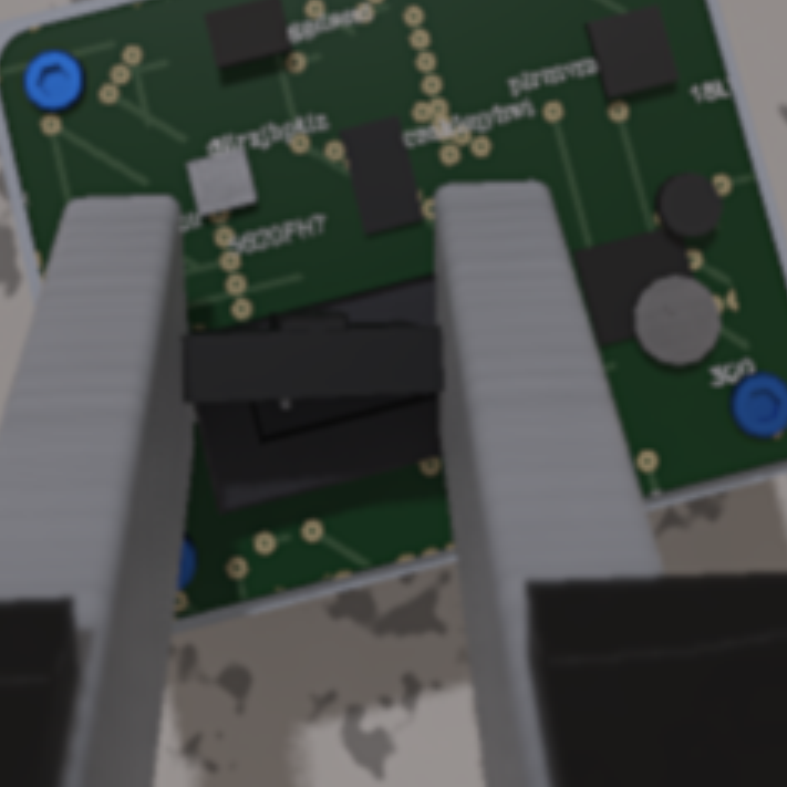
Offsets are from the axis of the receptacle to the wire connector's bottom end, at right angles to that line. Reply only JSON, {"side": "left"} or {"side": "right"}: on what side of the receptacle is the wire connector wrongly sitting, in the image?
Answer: {"side": "left"}

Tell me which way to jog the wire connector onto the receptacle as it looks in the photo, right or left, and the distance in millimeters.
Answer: Right, 5.8 millimeters

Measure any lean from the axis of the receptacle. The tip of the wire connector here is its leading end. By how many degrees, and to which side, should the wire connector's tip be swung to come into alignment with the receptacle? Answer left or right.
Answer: 6 degrees, right

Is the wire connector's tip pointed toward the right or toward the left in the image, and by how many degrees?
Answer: Toward the left, 6°

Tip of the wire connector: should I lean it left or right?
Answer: Right.

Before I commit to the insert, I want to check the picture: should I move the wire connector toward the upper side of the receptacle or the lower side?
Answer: Move it toward the lower side in the picture.

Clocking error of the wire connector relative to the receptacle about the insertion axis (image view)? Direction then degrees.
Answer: CW 12 deg
